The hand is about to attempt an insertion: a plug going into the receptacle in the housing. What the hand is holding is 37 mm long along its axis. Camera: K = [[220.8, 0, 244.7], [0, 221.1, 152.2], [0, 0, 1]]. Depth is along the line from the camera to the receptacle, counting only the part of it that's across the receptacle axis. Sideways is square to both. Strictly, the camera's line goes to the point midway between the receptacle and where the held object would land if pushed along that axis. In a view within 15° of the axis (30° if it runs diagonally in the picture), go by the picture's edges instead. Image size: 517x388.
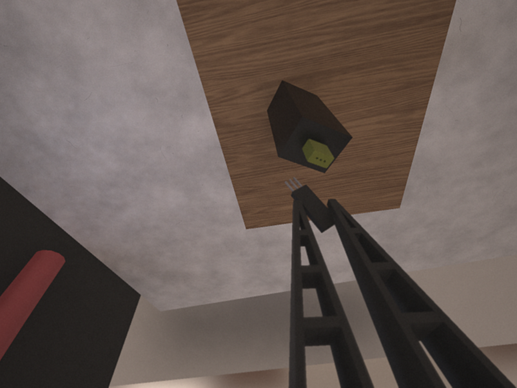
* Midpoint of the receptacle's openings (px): (320, 159)
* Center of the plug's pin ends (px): (289, 179)
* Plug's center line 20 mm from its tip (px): (310, 203)
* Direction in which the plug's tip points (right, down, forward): [-0.51, -0.65, 0.57]
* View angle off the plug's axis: 68 degrees
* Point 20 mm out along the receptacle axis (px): (329, 177)
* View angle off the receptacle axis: 40 degrees
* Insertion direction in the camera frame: [-0.01, -0.55, 0.83]
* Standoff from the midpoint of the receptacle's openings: 23.5 mm
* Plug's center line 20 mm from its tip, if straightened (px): (295, 202)
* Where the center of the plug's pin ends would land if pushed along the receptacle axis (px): (283, 159)
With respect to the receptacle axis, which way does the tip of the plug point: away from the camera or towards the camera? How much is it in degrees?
27 degrees towards
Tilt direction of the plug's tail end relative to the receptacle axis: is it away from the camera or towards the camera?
Away
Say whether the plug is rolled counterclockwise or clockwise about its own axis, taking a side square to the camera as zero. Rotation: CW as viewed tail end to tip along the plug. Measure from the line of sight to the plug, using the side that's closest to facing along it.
Clockwise
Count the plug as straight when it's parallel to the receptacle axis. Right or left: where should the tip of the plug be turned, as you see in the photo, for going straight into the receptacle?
right
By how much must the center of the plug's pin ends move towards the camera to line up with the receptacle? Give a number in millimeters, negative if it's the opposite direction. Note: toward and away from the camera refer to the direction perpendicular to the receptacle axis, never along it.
-12.8
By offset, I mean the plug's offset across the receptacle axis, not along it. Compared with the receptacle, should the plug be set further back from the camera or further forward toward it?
Further back
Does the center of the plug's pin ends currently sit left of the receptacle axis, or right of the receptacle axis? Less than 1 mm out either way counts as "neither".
Left
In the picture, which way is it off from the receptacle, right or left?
left
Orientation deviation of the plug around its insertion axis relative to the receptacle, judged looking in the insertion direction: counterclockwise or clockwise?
counterclockwise
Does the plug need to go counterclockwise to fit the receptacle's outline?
No
